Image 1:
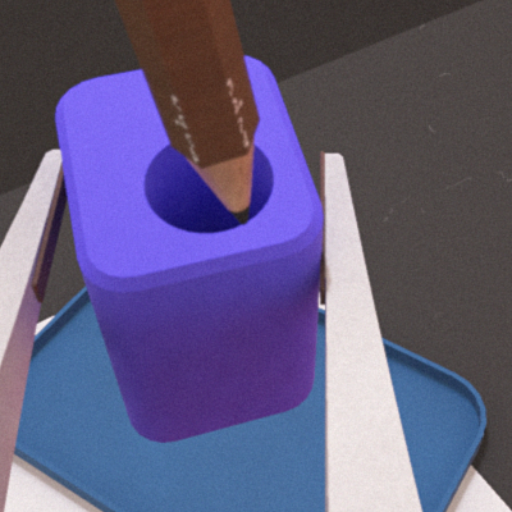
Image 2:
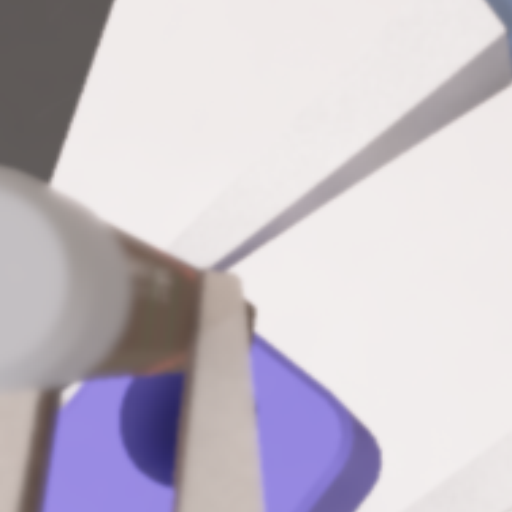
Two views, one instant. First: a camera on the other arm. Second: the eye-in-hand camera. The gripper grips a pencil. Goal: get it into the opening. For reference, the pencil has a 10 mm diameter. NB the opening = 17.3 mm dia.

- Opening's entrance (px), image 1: [209, 180]
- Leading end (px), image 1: [244, 221]
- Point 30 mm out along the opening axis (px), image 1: [191, 8]
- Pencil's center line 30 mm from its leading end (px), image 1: [186, 40]
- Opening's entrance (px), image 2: [188, 419]
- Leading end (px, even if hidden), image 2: [227, 326]
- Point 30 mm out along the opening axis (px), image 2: [138, 393]
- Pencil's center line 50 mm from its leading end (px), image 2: [188, 319]
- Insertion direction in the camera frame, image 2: [0.09, 0.17, 0.98]
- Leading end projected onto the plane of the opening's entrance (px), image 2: [234, 333]
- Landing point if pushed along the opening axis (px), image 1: [245, 247]
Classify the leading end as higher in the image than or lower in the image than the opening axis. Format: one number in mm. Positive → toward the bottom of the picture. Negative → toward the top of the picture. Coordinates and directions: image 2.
-10.5
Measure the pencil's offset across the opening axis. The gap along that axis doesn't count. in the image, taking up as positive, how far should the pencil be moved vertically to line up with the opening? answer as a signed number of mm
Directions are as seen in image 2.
-10.5 mm
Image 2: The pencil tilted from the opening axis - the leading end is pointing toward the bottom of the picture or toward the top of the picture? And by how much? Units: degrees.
Up, 7 deg
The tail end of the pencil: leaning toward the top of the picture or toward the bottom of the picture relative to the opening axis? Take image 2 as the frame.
Down
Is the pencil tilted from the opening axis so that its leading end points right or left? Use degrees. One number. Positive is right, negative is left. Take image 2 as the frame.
-5
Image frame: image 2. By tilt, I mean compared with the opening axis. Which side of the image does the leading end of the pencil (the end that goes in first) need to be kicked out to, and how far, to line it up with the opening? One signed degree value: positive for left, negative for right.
-5°
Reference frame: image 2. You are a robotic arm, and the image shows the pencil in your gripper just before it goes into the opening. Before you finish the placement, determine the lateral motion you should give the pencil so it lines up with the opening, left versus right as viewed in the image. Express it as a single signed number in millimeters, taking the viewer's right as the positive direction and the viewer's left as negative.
-5.6 mm
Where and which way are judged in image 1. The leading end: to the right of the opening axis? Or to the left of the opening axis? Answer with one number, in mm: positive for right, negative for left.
4.0
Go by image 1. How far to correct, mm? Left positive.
4.0 mm
